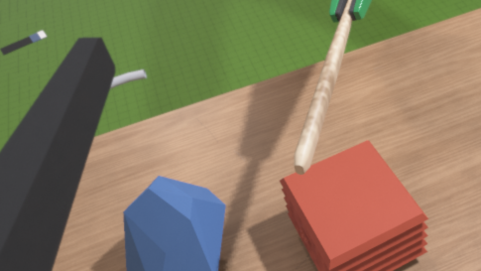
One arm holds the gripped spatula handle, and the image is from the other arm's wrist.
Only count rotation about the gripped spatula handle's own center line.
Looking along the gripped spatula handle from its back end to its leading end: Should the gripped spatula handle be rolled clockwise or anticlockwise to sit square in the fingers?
clockwise
